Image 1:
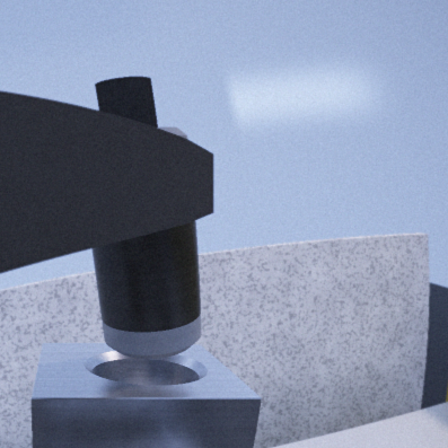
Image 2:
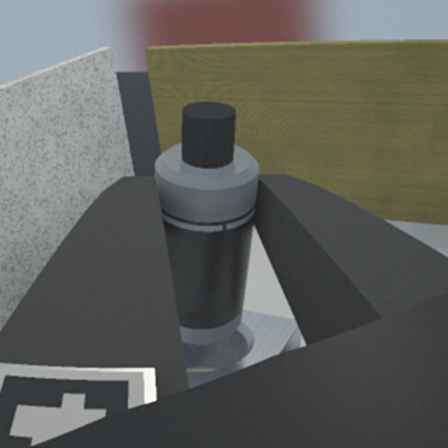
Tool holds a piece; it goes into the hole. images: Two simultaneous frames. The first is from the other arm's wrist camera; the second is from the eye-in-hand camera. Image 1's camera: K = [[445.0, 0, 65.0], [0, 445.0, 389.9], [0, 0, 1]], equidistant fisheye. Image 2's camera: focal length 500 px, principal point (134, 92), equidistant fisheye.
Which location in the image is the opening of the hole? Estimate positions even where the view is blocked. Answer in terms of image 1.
(146, 365)
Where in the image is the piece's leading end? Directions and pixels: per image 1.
(153, 340)
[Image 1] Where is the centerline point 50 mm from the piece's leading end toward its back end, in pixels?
(131, 140)
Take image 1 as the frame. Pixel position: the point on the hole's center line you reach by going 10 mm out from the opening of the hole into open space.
(148, 327)
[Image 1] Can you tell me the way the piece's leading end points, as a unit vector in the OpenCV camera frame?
[0.16, 0.86, 0.49]
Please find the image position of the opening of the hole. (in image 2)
(199, 340)
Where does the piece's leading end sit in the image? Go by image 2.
(198, 318)
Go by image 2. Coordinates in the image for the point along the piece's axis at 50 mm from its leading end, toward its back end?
(207, 165)
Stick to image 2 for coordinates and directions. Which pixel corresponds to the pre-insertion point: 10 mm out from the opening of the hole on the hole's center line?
(198, 311)
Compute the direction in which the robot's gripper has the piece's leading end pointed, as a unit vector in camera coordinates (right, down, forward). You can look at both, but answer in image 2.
[0.02, 0.95, 0.30]
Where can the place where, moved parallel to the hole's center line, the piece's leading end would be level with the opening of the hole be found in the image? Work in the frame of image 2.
(198, 336)
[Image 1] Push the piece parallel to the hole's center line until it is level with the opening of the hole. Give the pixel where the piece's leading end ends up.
(151, 364)
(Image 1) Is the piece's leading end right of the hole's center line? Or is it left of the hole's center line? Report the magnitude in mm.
Right, 1.5 mm
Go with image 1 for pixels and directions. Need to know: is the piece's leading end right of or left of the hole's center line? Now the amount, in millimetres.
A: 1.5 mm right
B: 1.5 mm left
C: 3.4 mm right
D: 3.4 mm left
A
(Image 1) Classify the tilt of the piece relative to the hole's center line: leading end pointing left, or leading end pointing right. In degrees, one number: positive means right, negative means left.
+7
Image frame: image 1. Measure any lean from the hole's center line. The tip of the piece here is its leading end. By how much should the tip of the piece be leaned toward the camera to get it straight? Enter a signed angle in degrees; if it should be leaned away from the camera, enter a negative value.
12°
